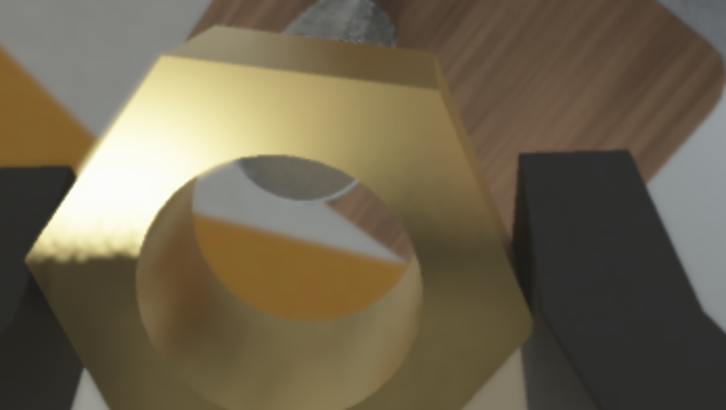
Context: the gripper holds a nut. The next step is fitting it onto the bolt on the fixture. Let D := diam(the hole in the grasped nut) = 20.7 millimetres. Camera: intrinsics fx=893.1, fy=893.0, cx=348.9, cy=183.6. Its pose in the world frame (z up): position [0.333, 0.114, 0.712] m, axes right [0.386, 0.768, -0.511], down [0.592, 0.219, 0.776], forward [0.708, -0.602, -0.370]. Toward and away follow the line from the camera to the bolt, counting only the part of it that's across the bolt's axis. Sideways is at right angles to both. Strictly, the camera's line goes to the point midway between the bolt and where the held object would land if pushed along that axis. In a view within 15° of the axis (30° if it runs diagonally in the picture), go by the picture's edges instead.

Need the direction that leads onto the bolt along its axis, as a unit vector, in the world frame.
[0.53, -0.58, -0.61]

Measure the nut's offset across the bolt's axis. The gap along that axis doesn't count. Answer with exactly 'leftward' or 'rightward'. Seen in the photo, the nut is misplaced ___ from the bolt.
rightward

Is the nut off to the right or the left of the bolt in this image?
The right

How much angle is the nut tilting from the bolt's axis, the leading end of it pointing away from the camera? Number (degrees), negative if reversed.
0

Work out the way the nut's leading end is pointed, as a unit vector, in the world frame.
[0.53, -0.58, -0.61]

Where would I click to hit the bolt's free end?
[300, 128]

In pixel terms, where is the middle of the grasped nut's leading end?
[305, 216]

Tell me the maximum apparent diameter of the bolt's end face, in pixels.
152 px

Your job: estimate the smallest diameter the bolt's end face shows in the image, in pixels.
145 px

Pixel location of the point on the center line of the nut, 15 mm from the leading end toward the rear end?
[281, 282]

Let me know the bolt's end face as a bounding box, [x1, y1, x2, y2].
[225, 53, 376, 201]

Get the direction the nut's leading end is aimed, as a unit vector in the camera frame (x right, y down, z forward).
[0.07, -0.29, 0.95]

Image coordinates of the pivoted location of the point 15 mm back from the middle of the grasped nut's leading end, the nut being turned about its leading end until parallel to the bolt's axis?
[281, 282]

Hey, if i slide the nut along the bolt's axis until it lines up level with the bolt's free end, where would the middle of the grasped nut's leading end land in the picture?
[333, 140]
